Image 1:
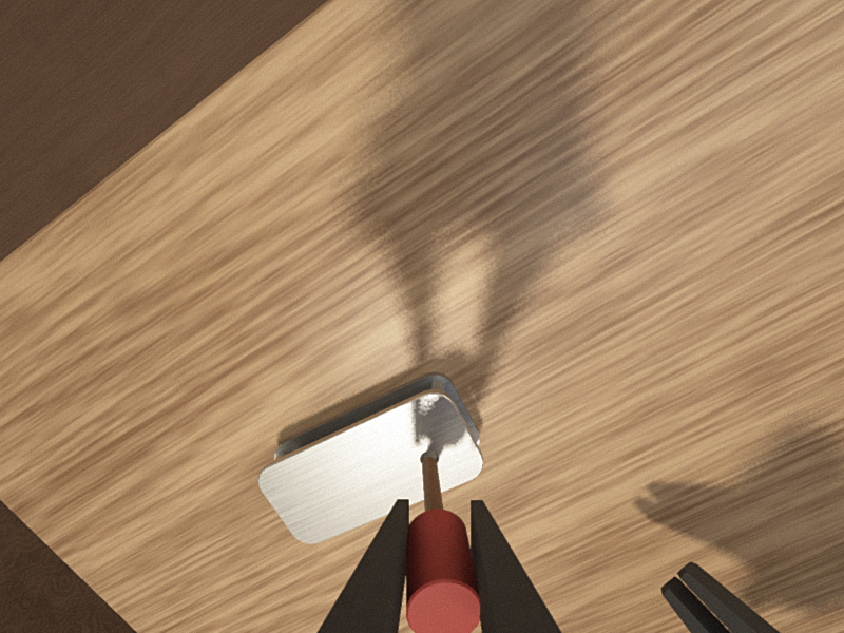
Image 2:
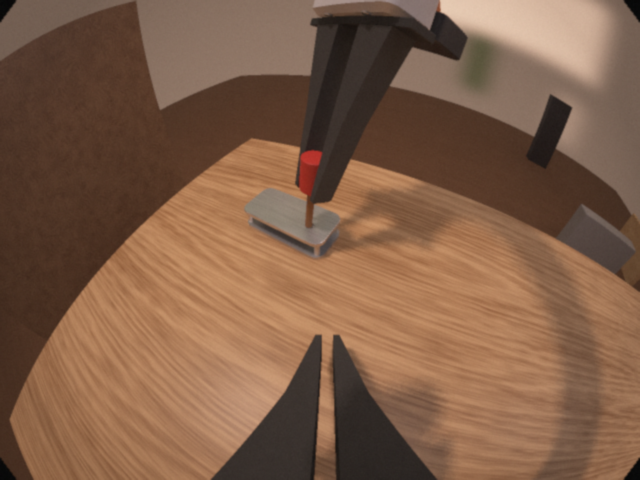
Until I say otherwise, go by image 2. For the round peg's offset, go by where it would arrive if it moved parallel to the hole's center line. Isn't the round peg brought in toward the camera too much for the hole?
Yes
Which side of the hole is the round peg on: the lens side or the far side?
the lens side
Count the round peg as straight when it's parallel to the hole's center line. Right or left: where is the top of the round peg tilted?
right
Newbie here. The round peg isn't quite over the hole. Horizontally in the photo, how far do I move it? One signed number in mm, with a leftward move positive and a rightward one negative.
-1.1 mm
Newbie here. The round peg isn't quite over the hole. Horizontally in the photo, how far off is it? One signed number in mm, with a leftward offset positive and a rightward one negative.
+1.1 mm
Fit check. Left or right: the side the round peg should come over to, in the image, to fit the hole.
Right
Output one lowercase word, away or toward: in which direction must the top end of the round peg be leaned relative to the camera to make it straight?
away
